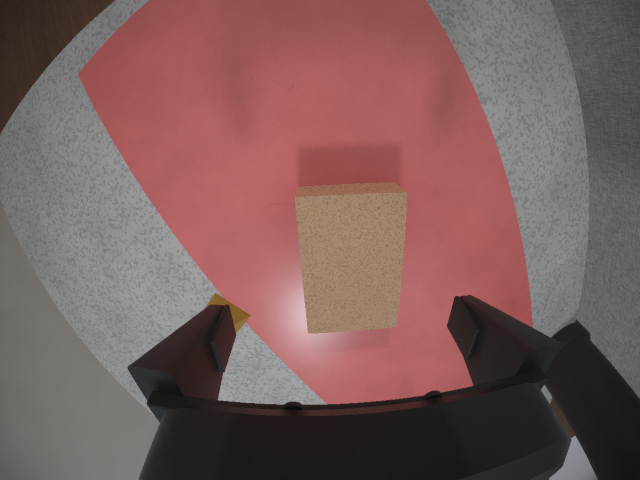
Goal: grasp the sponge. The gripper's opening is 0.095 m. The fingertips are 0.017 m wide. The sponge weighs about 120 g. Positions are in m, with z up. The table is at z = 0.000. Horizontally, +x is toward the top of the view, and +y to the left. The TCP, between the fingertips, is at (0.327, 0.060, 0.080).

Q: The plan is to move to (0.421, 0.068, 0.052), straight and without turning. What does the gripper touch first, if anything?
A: Nothing
